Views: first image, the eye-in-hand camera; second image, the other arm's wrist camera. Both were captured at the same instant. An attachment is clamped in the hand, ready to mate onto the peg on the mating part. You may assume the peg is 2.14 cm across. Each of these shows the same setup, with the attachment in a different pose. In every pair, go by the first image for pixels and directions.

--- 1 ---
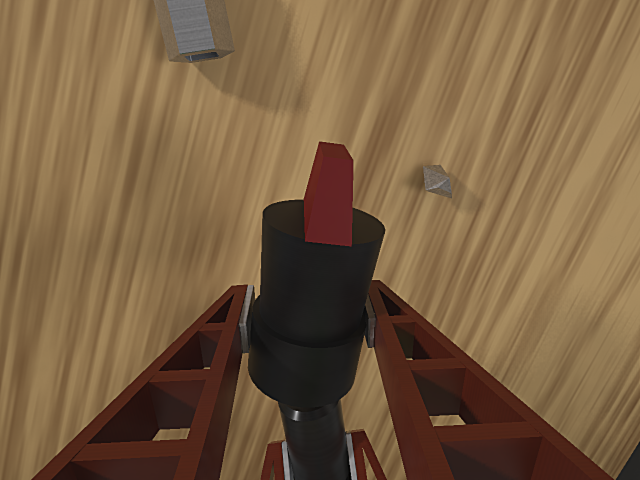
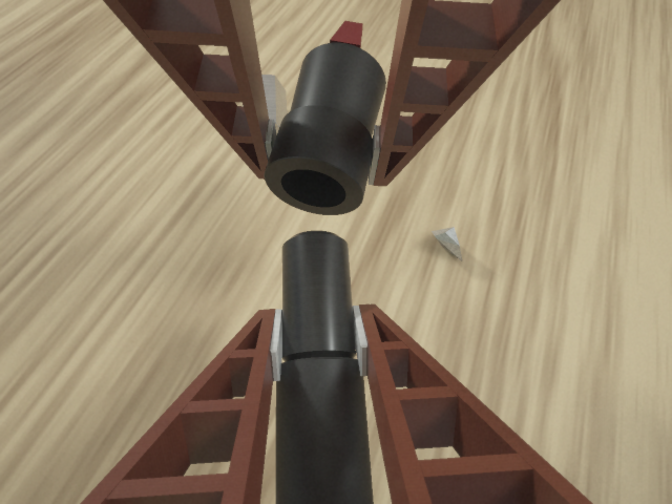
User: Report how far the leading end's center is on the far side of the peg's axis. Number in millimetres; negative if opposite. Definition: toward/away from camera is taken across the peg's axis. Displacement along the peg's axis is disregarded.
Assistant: -6.2

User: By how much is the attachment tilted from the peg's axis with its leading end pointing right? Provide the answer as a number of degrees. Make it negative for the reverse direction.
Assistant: -15

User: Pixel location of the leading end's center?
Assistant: [302, 366]

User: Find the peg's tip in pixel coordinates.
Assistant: [308, 391]

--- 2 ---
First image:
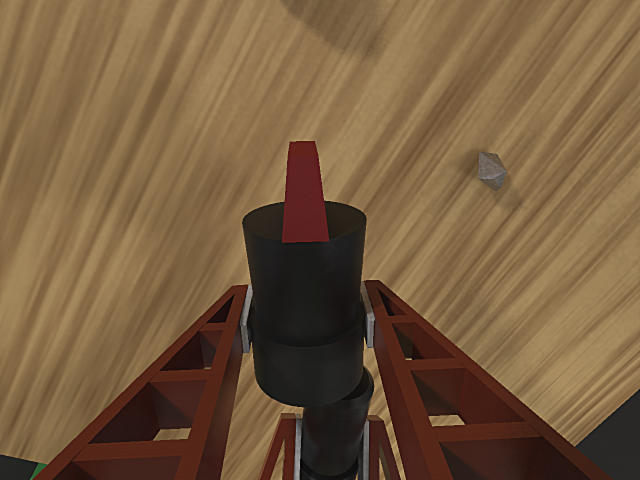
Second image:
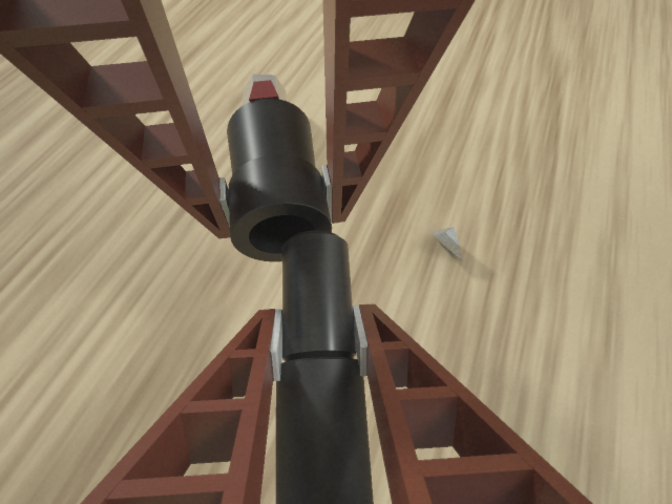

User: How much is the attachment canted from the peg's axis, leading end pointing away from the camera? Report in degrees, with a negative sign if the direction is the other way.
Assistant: -7

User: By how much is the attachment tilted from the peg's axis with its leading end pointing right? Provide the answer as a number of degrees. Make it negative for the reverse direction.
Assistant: +8

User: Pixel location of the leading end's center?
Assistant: [309, 366]

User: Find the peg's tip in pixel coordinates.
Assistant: [341, 376]
